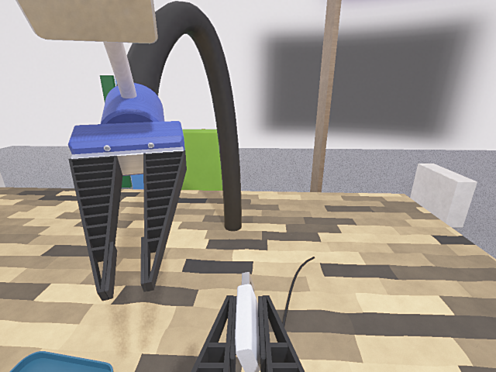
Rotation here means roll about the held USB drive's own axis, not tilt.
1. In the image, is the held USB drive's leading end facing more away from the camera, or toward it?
away
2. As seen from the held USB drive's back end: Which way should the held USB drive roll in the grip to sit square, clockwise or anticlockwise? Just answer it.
clockwise
